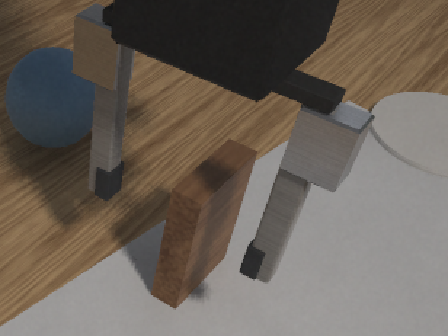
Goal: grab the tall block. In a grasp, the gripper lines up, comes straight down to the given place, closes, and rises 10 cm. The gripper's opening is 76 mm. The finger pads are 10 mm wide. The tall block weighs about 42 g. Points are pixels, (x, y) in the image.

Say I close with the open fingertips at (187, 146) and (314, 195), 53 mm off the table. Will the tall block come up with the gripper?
No.
